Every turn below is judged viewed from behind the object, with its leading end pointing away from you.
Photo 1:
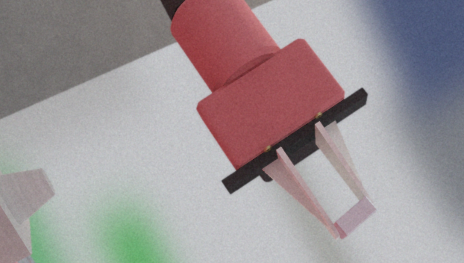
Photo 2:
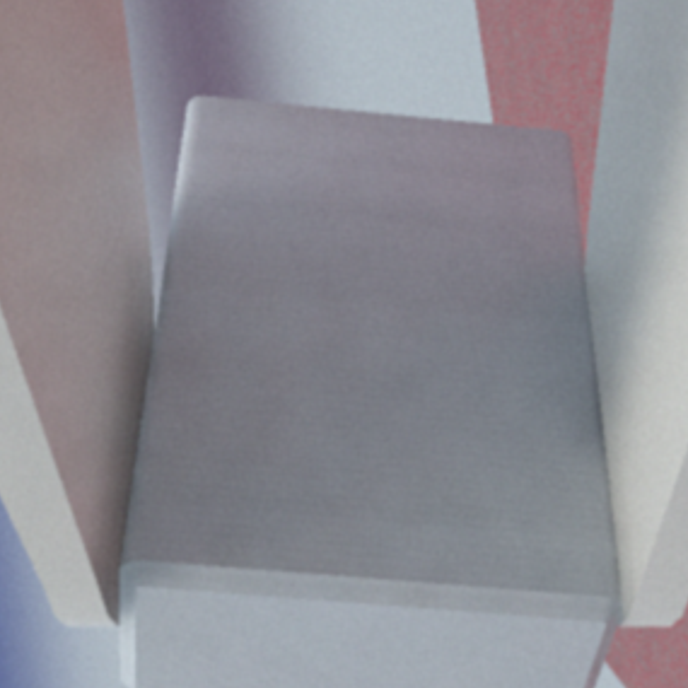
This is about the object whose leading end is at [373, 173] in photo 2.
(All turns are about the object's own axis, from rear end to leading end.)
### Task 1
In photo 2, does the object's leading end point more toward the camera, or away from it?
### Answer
away
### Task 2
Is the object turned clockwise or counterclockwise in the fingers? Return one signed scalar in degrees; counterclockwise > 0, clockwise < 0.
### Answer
-6.1
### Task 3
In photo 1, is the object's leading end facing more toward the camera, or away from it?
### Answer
toward
